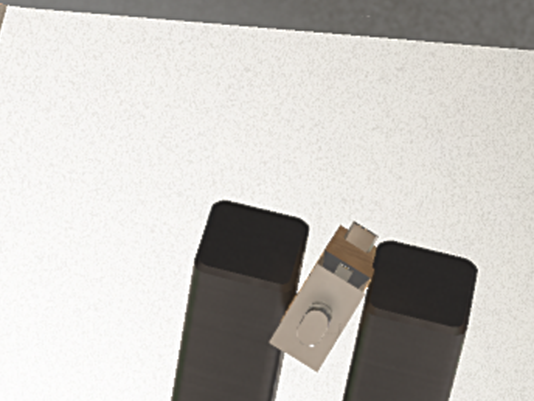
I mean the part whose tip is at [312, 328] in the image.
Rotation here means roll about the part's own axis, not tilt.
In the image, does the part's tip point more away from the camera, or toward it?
toward
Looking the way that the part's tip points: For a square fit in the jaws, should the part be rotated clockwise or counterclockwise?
clockwise
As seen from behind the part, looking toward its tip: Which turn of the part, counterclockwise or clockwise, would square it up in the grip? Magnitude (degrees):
18° clockwise
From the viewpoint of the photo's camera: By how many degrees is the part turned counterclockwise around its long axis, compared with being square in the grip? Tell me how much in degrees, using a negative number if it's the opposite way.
-18
